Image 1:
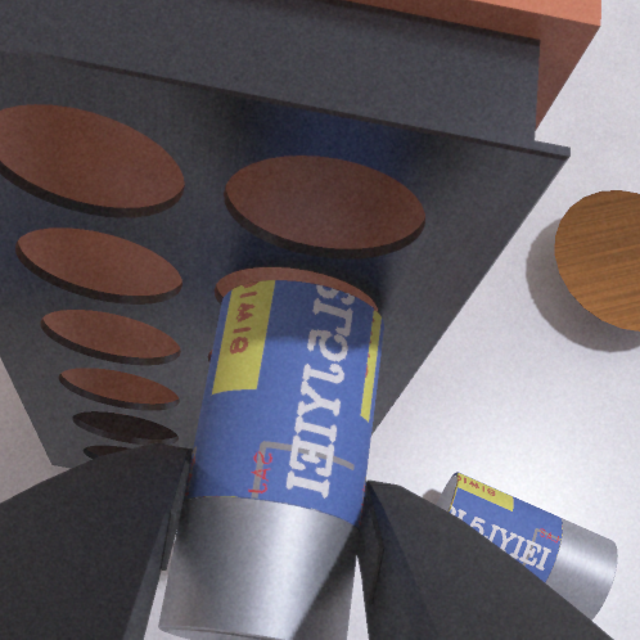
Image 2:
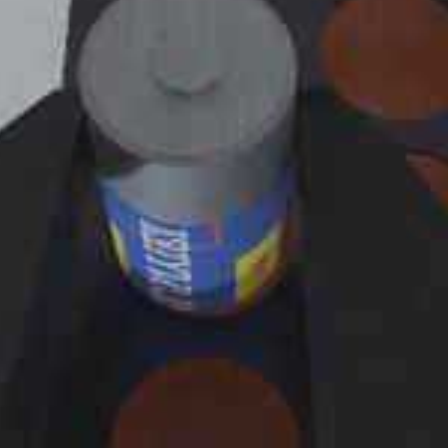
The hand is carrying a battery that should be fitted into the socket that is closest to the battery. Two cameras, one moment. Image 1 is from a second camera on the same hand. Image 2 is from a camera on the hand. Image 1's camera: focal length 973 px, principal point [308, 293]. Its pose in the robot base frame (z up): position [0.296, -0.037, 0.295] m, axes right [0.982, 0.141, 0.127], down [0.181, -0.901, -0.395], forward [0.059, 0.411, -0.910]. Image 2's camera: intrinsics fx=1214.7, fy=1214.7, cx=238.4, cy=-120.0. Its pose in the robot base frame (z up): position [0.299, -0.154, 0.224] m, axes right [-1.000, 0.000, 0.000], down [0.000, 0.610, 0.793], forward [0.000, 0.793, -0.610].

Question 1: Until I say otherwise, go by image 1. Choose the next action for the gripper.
Shift the battery 1 mm to the left. Then push it straight in.
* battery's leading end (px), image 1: [303, 314]
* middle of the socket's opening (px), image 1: [295, 304]
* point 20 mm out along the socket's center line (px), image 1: [276, 424]
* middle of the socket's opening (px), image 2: [208, 229]
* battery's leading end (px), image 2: [199, 226]
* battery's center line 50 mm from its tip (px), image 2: [188, 64]
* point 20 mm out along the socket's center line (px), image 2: [205, 174]
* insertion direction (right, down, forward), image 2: [0.00, 0.61, 0.79]
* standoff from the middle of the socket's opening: 1 mm
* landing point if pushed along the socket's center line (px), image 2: [199, 229]
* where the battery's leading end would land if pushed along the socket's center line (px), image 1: [304, 306]
